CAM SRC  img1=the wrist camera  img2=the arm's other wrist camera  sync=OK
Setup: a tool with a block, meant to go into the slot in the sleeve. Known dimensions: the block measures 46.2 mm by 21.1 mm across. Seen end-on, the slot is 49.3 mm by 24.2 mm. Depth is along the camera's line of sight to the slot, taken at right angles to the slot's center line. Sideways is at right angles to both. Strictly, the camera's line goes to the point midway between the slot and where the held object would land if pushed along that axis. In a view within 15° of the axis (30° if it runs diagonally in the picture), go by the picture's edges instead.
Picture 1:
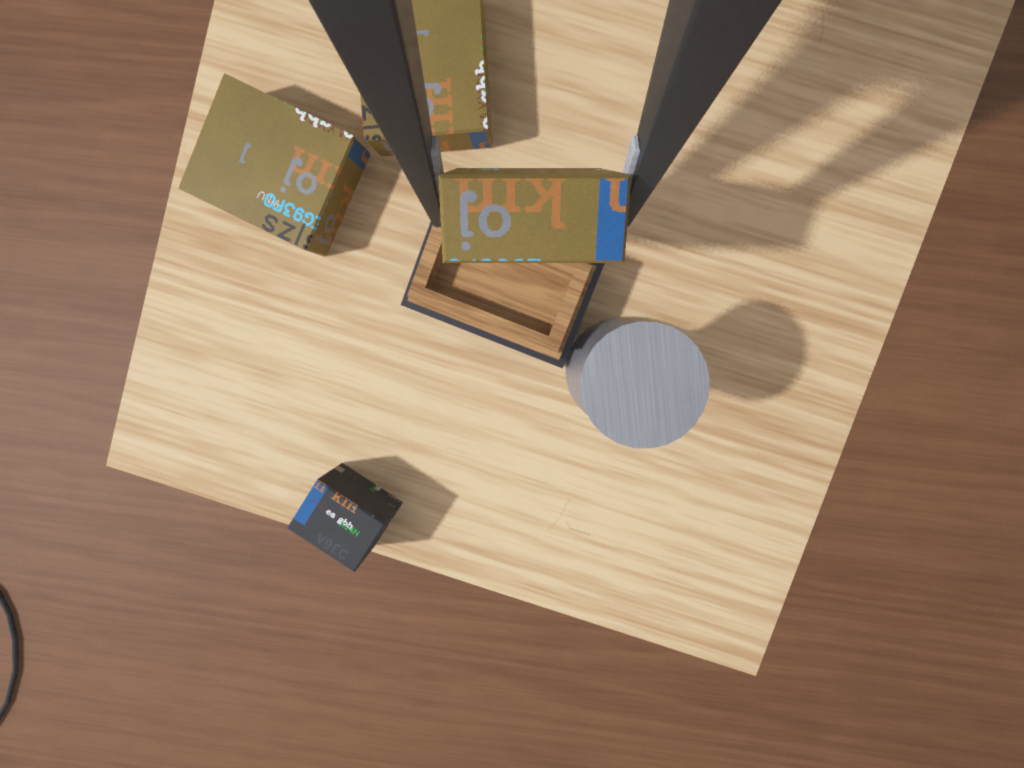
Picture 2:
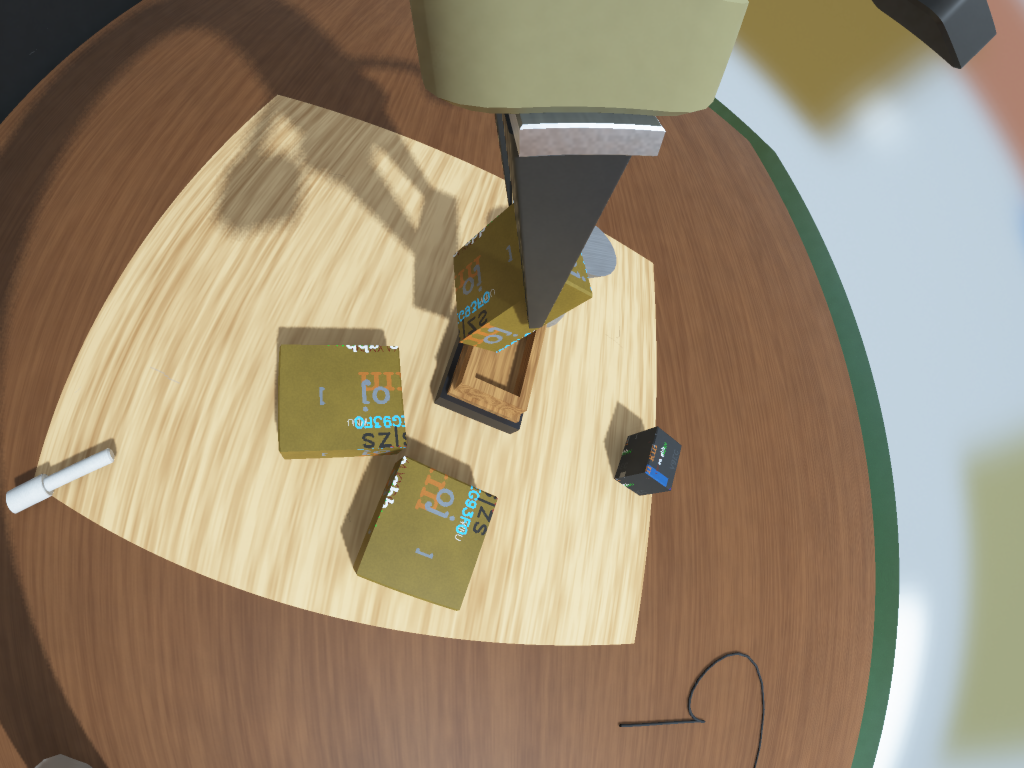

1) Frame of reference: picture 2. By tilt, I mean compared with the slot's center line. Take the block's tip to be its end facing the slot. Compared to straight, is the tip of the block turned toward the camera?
Yes
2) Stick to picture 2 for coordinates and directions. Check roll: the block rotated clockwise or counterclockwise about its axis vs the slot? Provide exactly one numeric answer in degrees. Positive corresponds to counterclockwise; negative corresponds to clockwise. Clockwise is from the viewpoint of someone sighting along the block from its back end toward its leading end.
21
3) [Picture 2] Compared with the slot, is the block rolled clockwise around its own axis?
no
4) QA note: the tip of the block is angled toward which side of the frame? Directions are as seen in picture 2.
Left
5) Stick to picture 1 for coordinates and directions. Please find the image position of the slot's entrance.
[498, 281]
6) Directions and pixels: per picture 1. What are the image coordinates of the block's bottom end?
[528, 201]
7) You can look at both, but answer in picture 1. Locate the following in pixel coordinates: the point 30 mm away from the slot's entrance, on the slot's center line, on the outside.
[490, 273]
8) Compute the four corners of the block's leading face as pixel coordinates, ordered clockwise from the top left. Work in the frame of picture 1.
[460, 170], [596, 170], [593, 231], [462, 231]
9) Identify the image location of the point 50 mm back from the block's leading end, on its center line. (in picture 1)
[533, 218]
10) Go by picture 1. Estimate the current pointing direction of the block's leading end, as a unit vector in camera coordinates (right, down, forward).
[0.00, -0.38, 0.92]
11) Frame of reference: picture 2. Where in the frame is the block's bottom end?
[473, 303]
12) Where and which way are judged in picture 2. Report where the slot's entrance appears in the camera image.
[509, 344]
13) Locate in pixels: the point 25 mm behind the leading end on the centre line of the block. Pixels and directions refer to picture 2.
[510, 275]
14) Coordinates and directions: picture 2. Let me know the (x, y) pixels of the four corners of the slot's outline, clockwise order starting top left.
[500, 296], [539, 316], [519, 397], [474, 377]
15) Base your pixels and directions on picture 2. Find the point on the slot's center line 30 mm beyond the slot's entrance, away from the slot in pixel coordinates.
[539, 317]
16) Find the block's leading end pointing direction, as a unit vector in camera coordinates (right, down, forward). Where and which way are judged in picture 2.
[-0.68, 0.34, 0.65]
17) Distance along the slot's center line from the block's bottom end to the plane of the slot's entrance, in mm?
16 mm
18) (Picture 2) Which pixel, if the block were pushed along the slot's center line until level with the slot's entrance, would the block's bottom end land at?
[461, 318]
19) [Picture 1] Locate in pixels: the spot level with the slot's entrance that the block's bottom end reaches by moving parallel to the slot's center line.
[529, 211]
